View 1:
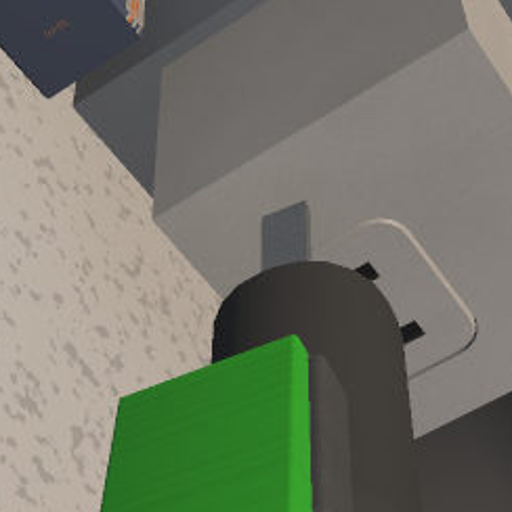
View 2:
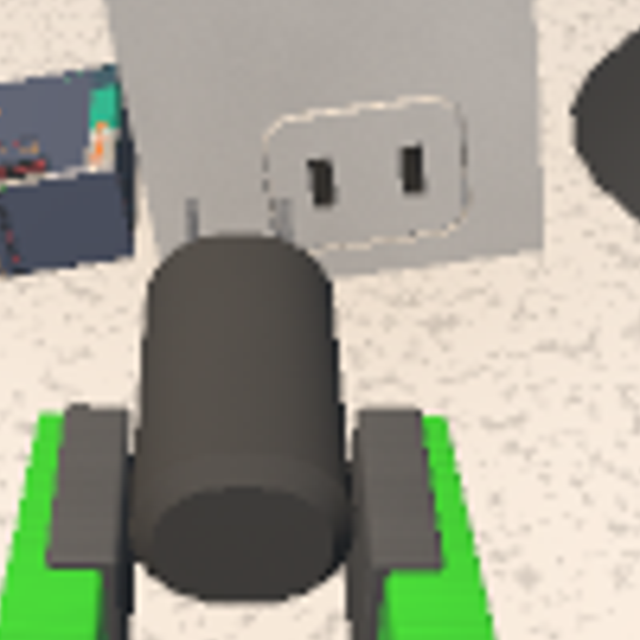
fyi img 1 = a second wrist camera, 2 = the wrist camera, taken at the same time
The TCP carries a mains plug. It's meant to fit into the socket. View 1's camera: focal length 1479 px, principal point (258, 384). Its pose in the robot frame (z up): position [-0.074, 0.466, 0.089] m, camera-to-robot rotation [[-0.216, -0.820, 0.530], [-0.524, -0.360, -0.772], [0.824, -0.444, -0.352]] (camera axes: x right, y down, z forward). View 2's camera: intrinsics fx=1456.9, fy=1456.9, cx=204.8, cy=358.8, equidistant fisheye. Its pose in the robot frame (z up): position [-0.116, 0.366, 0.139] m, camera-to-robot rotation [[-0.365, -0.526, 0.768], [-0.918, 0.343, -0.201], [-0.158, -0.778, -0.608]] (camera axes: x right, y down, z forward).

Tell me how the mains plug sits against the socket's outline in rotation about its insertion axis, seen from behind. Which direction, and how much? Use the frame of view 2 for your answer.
Clockwise, 9 degrees
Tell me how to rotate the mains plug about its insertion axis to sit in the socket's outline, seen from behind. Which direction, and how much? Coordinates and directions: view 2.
Counterclockwise, 9 degrees
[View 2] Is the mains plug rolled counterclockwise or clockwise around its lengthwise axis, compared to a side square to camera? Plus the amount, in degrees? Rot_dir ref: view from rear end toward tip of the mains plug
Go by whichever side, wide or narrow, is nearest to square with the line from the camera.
clockwise, 2°
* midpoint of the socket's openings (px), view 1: (374, 311)
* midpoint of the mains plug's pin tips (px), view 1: (305, 247)
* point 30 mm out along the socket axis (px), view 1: (392, 451)
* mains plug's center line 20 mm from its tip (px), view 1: (307, 336)
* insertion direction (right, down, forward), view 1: [-0.02, -0.64, 0.77]
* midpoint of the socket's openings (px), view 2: (367, 176)
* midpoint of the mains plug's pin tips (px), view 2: (238, 216)
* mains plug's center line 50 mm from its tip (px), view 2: (241, 467)
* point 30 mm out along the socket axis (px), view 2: (394, 301)
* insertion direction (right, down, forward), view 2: [-0.02, -0.61, 0.79]
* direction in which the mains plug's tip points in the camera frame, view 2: [0.01, -0.63, 0.78]
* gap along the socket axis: 6 mm
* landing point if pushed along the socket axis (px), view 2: (236, 195)
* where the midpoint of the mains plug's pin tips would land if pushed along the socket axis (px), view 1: (303, 224)
